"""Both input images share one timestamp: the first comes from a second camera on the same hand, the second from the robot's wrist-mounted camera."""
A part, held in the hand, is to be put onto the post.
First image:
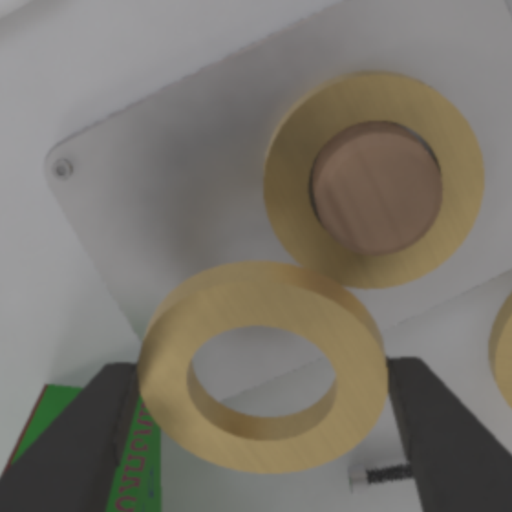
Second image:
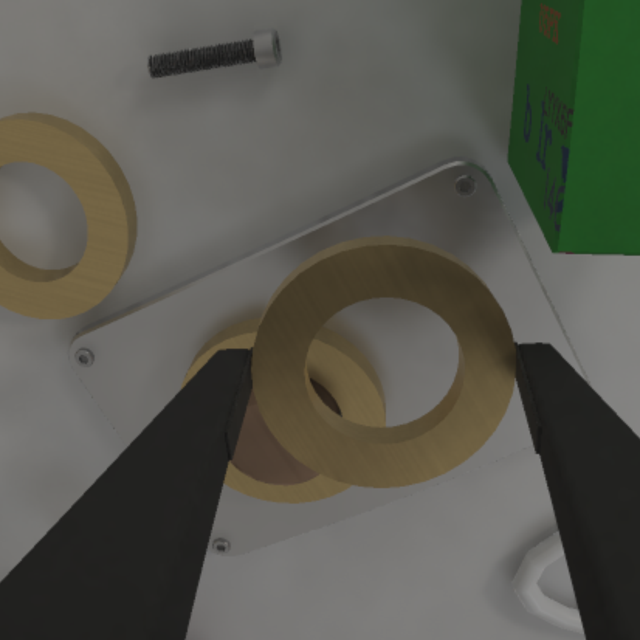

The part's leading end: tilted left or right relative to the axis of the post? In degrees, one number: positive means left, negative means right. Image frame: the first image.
-5.2
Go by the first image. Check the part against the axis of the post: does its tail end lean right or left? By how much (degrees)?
5.2° left
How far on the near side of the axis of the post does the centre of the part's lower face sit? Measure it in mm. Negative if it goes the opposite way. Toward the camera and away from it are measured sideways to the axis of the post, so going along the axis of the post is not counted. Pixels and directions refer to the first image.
-24.7
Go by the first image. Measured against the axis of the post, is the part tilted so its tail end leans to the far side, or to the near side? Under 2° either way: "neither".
Far side
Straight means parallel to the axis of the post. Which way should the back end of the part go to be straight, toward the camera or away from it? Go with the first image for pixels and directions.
Toward the camera, by 7.6°.
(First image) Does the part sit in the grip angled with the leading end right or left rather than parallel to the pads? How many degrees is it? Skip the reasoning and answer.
4.1° right
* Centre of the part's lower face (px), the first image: (264, 363)
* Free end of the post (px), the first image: (381, 198)
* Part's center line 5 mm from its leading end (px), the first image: (262, 379)
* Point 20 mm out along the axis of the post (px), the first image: (396, 234)
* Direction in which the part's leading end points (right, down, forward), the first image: [0.03, -0.36, 0.93]
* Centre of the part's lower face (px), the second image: (382, 358)
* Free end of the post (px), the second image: (275, 444)
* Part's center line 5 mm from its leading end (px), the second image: (384, 368)
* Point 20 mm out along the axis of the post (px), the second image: (263, 502)
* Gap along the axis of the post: 13.2 mm
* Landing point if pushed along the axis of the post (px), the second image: (383, 326)
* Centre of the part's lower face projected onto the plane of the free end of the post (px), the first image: (264, 332)
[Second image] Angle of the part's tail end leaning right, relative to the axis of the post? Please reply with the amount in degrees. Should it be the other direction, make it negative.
+2.7
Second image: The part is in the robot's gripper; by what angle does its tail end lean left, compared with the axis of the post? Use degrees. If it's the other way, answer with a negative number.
-2.7
